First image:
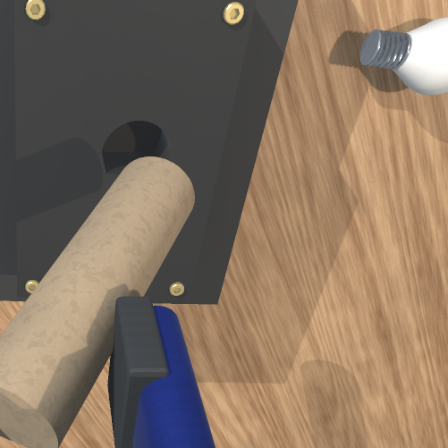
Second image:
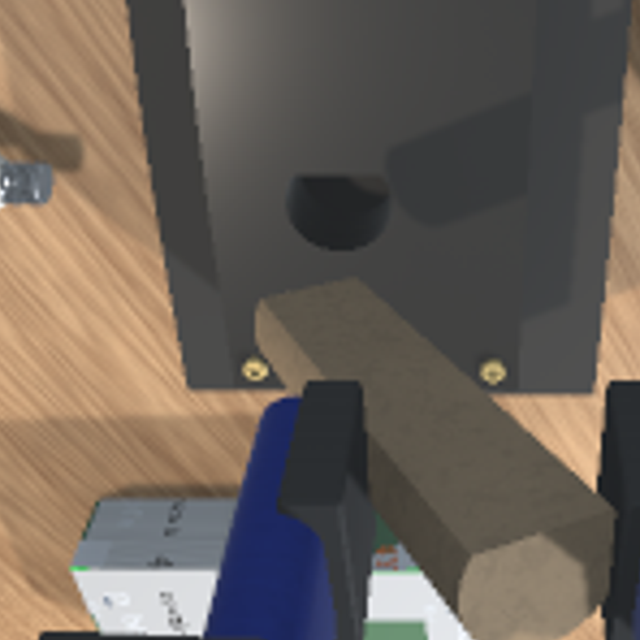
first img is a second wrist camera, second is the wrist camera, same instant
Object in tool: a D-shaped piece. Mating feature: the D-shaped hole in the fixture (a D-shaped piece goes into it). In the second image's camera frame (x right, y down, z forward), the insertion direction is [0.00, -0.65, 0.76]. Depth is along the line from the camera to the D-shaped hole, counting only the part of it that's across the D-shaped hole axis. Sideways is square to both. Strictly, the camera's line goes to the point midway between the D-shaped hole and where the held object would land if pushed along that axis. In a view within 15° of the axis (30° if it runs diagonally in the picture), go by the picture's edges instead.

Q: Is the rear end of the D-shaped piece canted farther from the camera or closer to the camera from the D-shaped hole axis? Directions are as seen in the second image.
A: Closer

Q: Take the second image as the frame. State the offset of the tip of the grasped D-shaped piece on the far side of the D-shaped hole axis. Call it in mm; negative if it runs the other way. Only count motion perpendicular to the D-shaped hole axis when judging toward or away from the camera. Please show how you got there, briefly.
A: The second image: tip at (312, 319), D-shaped hole at (338, 204)
The first image: tip at (155, 193), D-shaped hole at (135, 155)
Let g be the gap along the axis, d the offset away from the second image's camera, and s the offset to the right in the second image
s ≈ 1.2 mm
In the second image it looks 19.6 mm out along the axis: 0.45 g + 0.89 d - 0.01 s = 19.6
In the first image it looks 10.5 mm out along the axis: 0.41 g - 0.7 d - 0.59 s = 10.5
Solving: g = 34.9 mm, d = 4.4 mm
Answer: 4.4

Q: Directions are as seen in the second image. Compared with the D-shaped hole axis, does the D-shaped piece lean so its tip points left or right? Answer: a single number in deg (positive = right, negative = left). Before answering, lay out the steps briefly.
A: Tip at (312, 319)
50 mm back along its center line: (437, 458)
If it were straight, that would be at (260, 531)
The difference has a component of 152.2 px right
At about 7.91 px/mm, that's 152.2 / 7.91 = 19.2 mm
Its rear end leans asin(19.2 / 50) = 23° that way, so its tip points left
Answer: -23
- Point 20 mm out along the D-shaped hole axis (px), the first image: (144, 184)
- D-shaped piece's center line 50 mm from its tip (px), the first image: (71, 323)
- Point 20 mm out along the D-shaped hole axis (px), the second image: (324, 252)
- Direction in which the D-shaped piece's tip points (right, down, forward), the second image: [-0.45, -0.46, 0.76]
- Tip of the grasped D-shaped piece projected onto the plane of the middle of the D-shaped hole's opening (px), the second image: (338, 224)
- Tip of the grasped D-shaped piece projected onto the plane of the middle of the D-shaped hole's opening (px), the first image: (138, 140)

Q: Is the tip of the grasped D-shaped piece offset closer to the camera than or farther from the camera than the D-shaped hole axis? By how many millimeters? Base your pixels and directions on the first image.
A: Closer, 4.1 mm
